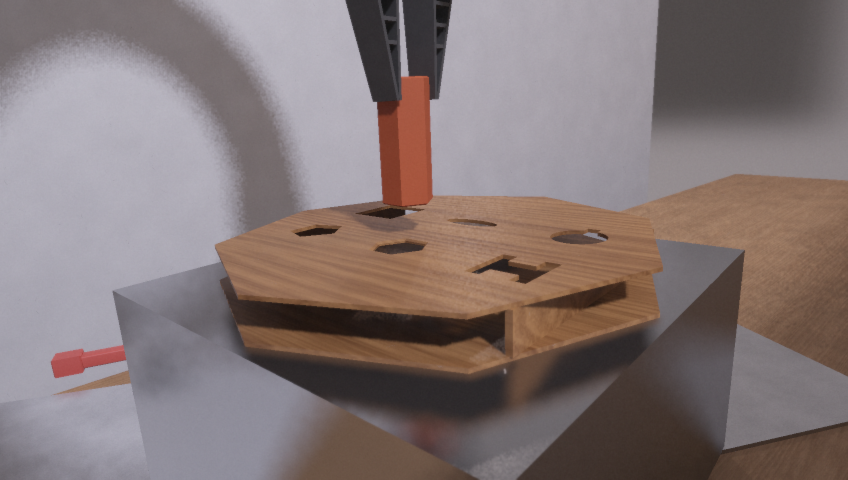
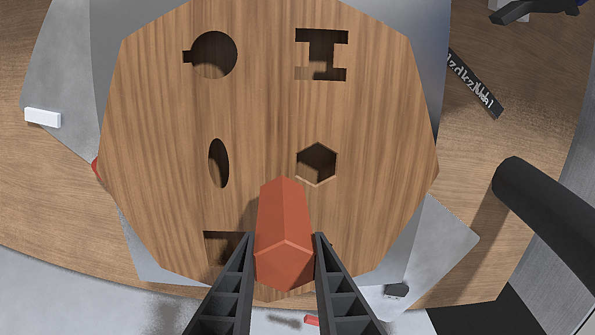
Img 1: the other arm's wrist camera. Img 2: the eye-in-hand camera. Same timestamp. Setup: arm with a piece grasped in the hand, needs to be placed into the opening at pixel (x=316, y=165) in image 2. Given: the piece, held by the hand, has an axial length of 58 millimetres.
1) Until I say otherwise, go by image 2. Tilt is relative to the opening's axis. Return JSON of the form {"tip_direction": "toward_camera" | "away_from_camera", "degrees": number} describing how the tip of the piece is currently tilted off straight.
{"tip_direction": "away_from_camera", "degrees": 2}

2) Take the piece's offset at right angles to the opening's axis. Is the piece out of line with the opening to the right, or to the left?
left

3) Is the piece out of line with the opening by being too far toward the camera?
No
